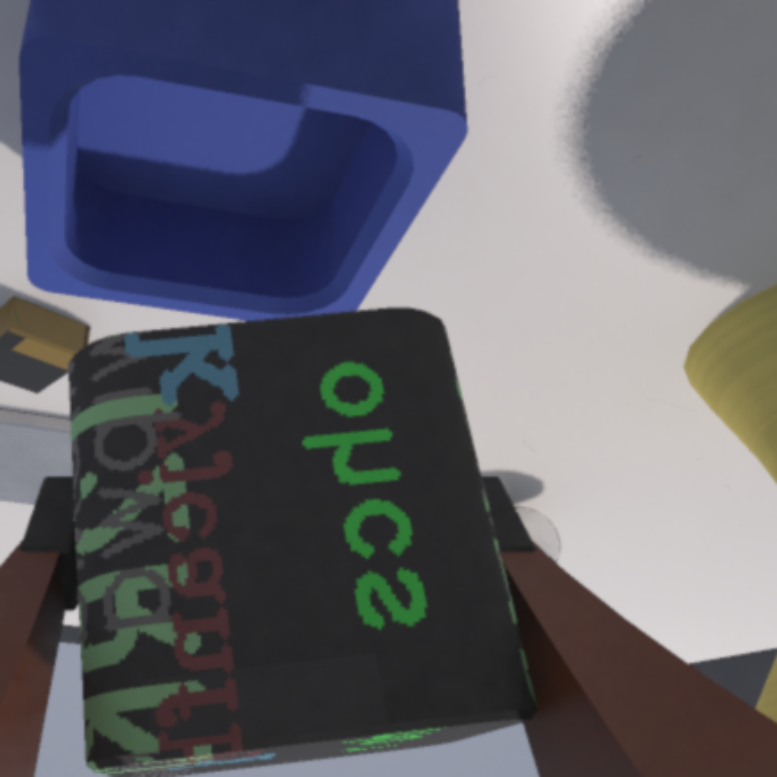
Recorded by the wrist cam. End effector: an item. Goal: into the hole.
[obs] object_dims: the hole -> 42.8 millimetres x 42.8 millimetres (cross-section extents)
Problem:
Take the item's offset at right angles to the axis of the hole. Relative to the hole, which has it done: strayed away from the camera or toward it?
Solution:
toward
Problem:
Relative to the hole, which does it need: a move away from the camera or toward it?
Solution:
away
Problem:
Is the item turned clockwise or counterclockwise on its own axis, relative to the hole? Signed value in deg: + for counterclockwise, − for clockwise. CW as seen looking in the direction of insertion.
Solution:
10.4
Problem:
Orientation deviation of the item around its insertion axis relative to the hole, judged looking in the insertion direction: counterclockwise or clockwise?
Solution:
counterclockwise
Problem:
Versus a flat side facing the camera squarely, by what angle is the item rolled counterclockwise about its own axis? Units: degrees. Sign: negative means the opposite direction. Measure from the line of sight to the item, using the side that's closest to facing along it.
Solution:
-5.1
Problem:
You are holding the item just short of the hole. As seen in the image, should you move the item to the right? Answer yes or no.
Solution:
No
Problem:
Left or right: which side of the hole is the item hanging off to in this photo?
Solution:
right
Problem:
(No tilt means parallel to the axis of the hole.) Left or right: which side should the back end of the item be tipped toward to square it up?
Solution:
Left
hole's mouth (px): x=216, y=217
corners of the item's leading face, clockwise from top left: x=64, y=338, x=450, y=301, x=384, y=446, x=110, y=474
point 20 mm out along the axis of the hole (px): x=207, y=341
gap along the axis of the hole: 32.0 mm
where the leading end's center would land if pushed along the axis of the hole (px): x=263, y=185
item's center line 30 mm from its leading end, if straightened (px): x=241, y=658
